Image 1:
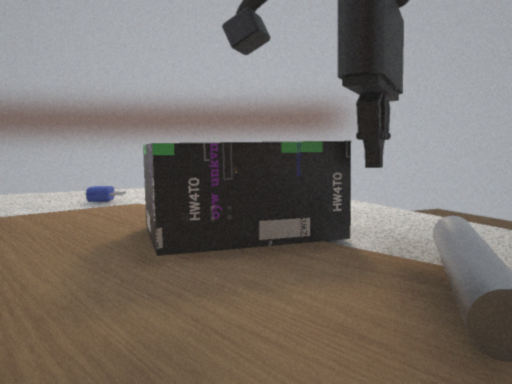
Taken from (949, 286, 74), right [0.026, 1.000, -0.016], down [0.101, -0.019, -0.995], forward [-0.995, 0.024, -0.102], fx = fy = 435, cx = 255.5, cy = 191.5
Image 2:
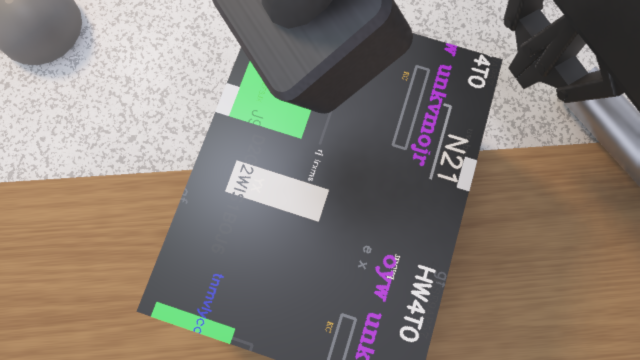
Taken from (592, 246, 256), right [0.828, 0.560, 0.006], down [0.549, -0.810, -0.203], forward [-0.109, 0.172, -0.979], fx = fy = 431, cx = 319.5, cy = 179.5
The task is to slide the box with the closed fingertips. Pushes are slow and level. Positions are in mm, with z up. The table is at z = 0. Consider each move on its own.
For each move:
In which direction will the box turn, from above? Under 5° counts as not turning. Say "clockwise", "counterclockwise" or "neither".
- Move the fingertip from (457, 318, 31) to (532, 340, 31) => clockwise
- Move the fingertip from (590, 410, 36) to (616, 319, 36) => clockwise
